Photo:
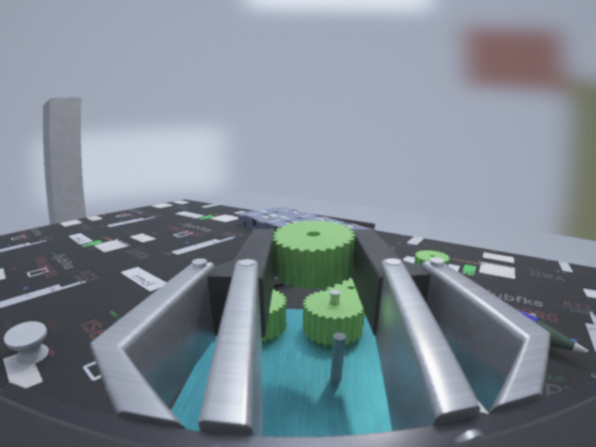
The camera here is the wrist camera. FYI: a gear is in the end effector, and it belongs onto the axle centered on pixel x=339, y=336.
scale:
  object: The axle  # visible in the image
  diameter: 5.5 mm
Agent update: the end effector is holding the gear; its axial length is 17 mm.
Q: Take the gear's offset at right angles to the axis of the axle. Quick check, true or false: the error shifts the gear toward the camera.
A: False
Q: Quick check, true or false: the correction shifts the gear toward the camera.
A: True
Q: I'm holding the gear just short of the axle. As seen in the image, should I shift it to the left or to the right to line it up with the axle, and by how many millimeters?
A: To the right, 13 mm
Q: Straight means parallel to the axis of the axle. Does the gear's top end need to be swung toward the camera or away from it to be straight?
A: The top end needs to be swung away from the camera.
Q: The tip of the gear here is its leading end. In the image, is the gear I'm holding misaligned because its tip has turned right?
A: Yes
